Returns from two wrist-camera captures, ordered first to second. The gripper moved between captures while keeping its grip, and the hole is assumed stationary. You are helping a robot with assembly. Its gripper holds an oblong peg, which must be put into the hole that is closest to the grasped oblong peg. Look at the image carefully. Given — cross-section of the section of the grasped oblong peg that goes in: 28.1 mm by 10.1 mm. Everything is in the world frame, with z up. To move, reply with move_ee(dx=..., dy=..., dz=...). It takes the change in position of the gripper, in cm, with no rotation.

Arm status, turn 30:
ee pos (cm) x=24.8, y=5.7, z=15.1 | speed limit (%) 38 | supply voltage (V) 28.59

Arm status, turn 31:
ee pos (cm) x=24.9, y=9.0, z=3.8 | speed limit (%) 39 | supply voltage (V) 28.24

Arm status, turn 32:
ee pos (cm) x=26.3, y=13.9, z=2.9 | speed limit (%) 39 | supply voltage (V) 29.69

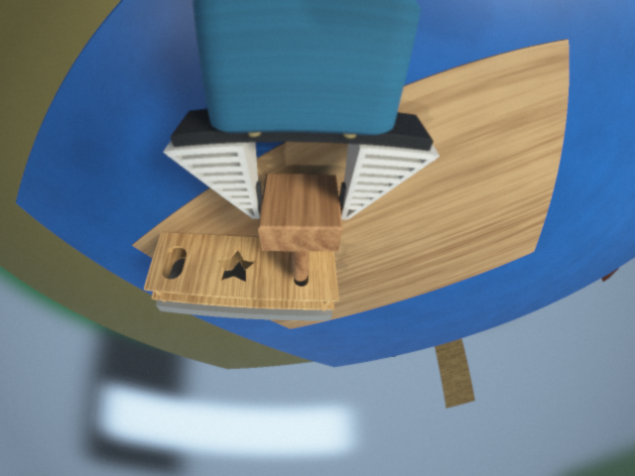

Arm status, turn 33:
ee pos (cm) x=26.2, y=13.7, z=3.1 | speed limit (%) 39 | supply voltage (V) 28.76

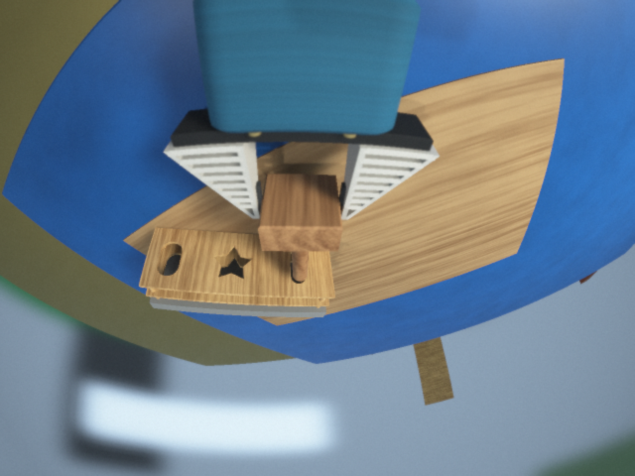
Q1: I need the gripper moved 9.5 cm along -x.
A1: move_ee(dx=-9.5, dy=0.0, dz=0.0)
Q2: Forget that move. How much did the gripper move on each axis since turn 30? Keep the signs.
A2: x=1.4, y=8.0, z=-12.0
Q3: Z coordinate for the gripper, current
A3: 3.1 cm
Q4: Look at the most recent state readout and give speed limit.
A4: 39%
